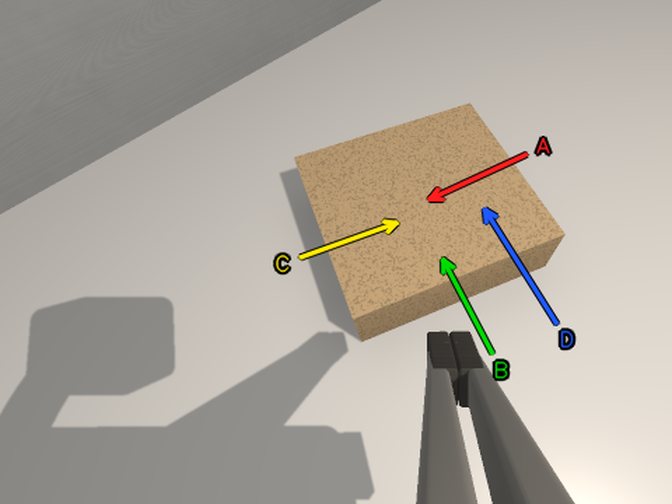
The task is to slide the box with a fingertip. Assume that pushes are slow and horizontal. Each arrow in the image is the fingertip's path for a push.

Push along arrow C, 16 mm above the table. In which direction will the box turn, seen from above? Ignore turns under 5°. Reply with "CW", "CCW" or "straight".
straight
